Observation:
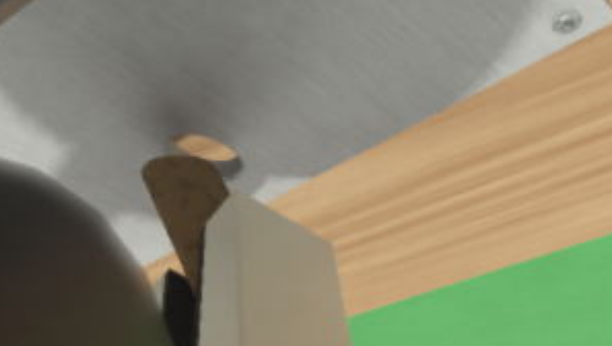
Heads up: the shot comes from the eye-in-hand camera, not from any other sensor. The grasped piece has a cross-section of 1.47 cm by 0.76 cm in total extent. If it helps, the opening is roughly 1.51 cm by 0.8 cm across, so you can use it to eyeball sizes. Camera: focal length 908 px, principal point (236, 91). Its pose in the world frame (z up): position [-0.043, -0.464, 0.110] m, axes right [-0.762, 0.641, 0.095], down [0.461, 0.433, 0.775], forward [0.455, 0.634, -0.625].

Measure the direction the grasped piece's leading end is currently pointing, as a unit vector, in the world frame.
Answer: [0.28, -0.13, -0.95]
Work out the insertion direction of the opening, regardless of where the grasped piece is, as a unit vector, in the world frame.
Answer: [0.00, 0.00, -1.00]
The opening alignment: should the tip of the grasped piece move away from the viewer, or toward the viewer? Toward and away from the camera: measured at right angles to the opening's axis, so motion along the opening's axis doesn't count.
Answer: away
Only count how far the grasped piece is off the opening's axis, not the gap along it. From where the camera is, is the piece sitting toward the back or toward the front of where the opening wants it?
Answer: front
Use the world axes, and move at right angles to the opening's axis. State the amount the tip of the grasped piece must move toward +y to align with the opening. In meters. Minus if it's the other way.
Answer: 0.0044
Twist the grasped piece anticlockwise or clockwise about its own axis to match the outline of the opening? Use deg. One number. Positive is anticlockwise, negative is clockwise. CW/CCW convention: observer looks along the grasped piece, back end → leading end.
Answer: -10.4
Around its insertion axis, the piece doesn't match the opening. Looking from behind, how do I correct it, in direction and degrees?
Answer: Clockwise by 10.4°
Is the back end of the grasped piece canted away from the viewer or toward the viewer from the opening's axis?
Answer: toward
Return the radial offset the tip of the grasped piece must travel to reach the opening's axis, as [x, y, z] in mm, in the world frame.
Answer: [-1.6, 4.4, 0.0]
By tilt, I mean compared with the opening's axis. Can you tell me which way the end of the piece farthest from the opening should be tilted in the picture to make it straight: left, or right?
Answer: Left
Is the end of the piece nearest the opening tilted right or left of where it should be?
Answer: left
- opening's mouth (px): (205, 159)
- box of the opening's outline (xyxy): [167, 136, 241, 180]
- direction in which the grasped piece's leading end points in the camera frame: [-0.39, -0.66, 0.64]
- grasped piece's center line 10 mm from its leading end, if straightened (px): (183, 228)
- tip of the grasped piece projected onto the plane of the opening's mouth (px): (178, 152)
